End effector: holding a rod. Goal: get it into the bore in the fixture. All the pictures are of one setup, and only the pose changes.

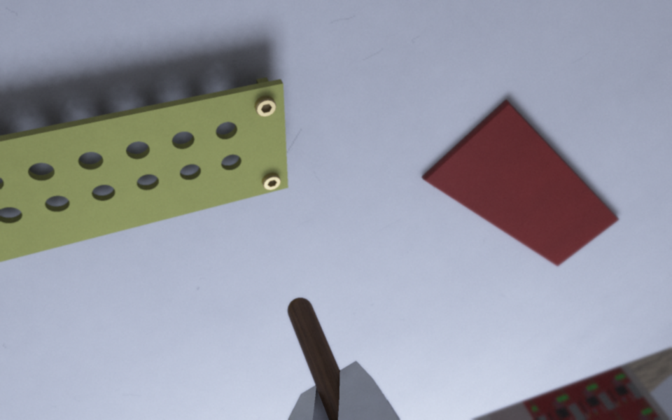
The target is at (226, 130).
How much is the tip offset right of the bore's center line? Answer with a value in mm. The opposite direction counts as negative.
0.0
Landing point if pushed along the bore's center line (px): (226, 130)
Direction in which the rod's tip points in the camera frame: [-0.37, -0.70, 0.61]

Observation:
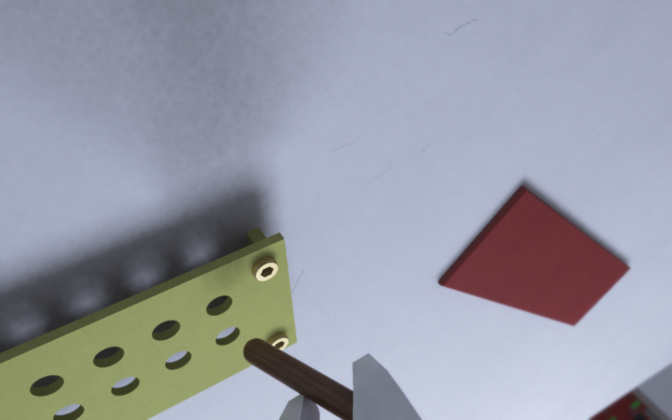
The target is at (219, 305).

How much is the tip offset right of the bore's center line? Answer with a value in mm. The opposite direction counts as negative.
0.9
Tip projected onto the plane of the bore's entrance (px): (227, 311)
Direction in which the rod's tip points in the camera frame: [-0.79, -0.28, 0.55]

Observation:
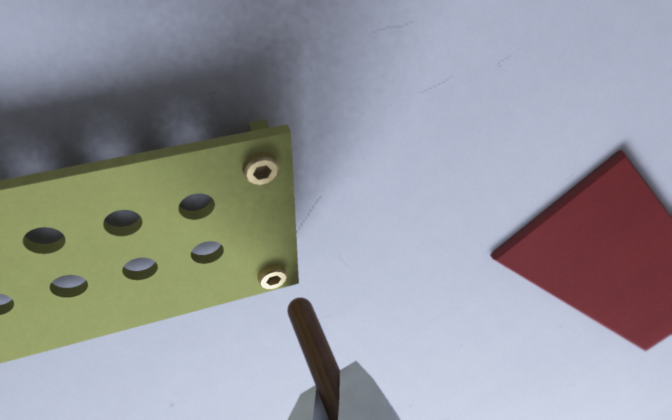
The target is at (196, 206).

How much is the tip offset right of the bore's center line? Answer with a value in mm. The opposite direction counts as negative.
12.1
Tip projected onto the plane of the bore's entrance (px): (293, 292)
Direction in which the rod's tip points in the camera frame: [-0.37, -0.70, 0.61]

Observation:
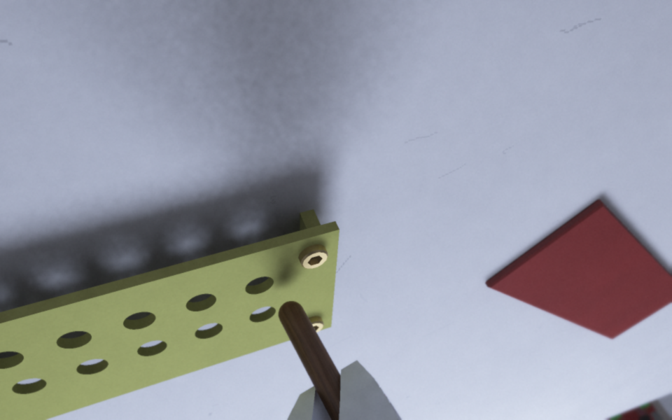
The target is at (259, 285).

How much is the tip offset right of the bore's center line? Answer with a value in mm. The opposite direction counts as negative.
3.7
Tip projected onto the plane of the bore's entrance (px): (281, 292)
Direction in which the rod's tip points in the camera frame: [-0.47, -0.68, 0.56]

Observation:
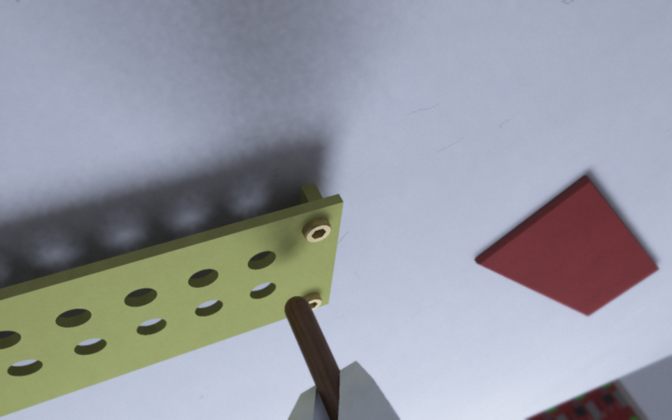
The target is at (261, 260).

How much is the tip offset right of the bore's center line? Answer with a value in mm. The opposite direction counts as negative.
2.7
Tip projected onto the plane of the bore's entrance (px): (282, 274)
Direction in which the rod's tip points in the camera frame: [-0.41, -0.74, 0.53]

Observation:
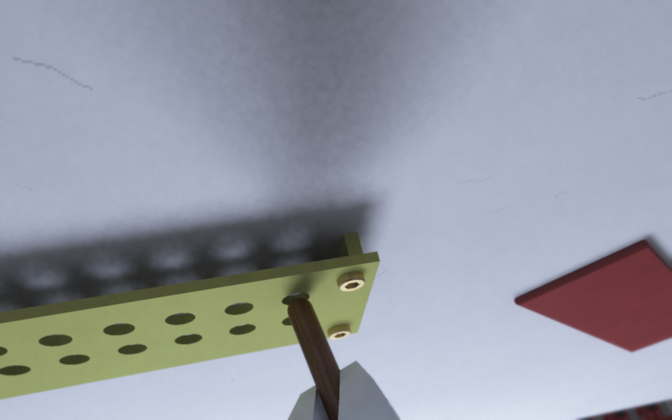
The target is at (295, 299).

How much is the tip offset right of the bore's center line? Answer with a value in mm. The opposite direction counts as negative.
0.0
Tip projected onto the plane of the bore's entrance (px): (295, 299)
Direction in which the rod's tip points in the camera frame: [-0.37, -0.70, 0.61]

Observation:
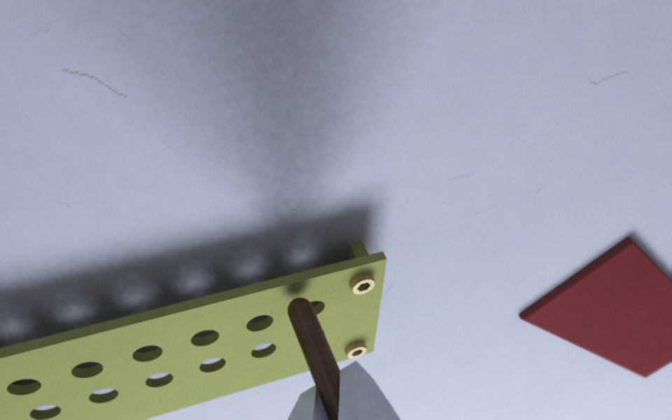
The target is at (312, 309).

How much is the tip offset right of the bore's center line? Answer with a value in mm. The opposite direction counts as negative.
-2.6
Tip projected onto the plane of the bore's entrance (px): (294, 296)
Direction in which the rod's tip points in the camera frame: [-0.37, -0.70, 0.61]
